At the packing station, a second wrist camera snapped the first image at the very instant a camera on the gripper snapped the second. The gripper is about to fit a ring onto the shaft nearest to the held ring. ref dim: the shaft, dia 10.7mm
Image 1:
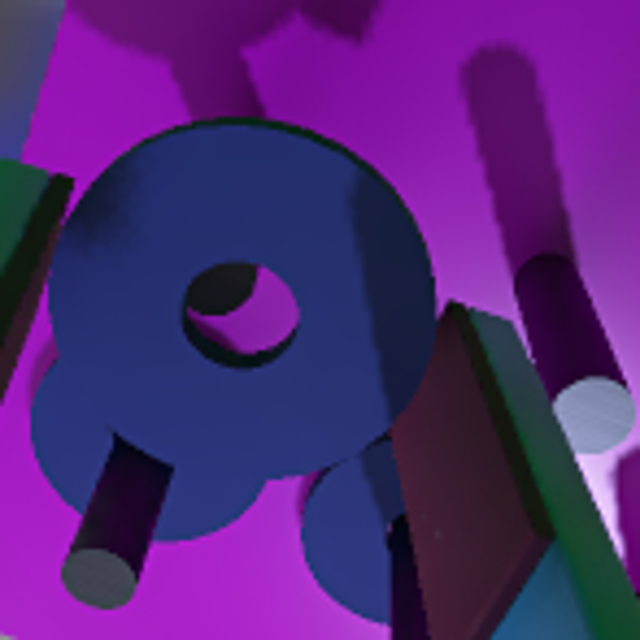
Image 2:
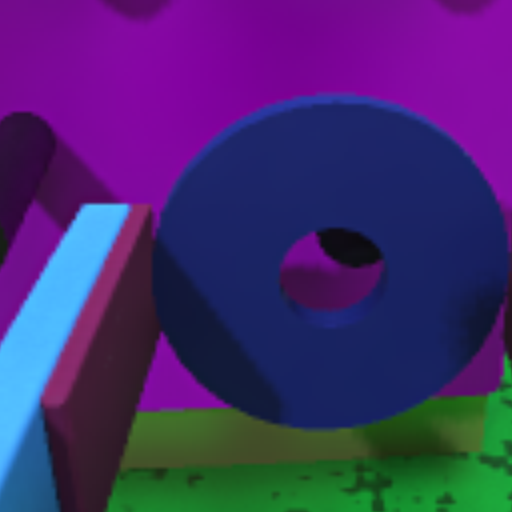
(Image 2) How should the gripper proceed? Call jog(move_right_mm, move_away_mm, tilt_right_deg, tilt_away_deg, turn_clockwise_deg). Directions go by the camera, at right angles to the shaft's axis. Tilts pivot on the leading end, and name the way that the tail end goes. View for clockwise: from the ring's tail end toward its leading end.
jog(4.6, -0.2, 0, 0, 0)
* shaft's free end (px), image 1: [209, 273]
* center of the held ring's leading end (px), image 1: [243, 300]
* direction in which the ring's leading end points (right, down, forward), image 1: [0.13, -0.45, 0.88]
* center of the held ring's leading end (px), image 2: [329, 263]
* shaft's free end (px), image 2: [359, 227]
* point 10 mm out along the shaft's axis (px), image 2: [371, 261]
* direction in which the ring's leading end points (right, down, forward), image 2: [-0.10, -0.47, 0.88]
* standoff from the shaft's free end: 0.0070 m
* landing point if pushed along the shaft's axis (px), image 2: [323, 240]
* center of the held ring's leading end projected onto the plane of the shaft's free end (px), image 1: [250, 276]
